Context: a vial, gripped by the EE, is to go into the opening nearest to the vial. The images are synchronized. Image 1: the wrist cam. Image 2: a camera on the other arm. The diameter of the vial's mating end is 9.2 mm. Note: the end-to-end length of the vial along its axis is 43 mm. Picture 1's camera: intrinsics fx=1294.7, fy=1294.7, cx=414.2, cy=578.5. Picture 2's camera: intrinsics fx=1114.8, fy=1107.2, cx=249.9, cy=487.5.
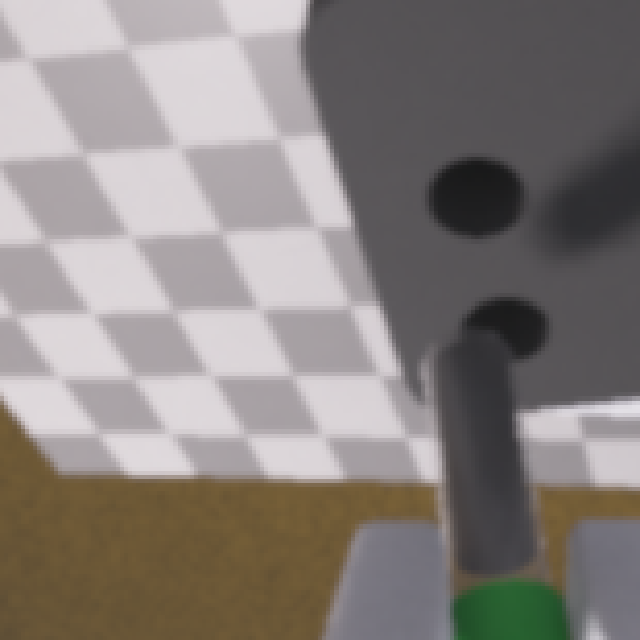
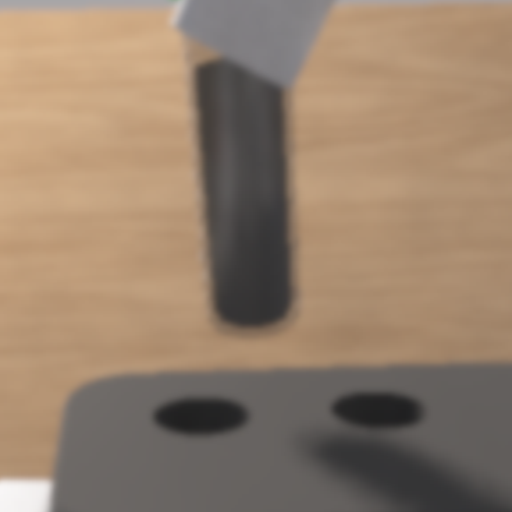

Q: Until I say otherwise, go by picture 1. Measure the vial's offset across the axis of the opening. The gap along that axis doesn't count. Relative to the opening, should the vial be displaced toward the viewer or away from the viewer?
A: Away from the viewer

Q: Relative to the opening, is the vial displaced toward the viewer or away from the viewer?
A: Toward the viewer

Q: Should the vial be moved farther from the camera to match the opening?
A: Yes

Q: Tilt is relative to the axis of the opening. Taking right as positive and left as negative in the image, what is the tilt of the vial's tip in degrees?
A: -8°

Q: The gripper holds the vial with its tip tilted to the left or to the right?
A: The tip is tilted to the left.

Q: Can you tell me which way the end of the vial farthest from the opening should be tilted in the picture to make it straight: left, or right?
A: Left

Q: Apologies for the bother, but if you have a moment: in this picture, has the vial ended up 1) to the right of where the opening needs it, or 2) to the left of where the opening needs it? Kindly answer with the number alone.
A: 2

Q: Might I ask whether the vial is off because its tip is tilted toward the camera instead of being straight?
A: Yes

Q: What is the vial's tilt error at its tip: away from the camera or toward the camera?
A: The tip is off by 3° toward the camera.
